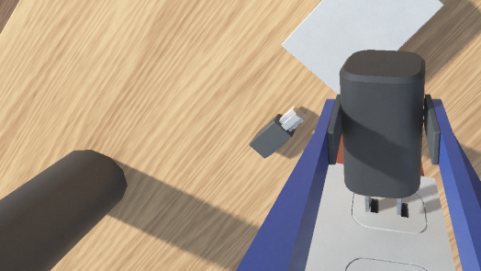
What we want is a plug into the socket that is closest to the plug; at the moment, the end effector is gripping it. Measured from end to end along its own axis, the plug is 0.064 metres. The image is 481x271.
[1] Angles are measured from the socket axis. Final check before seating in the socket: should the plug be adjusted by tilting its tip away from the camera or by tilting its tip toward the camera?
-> It should be adjusted by tilting its tip 4° toward the camera.
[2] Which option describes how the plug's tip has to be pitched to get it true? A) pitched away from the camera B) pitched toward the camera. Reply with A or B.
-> B
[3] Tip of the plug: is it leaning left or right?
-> Right.
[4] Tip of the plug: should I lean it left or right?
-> Left.
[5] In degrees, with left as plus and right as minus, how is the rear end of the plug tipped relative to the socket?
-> +10°
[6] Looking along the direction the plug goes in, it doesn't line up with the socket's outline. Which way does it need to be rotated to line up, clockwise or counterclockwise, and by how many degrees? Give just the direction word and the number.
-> counterclockwise 7
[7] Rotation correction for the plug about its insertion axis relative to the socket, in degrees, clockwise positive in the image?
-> -7
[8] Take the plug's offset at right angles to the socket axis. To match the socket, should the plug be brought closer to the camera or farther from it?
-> Farther
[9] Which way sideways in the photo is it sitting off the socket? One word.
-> left
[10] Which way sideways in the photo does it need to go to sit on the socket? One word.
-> right
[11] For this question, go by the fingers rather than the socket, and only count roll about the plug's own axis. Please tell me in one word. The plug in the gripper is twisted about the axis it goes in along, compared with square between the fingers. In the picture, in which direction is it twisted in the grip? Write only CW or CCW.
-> CW
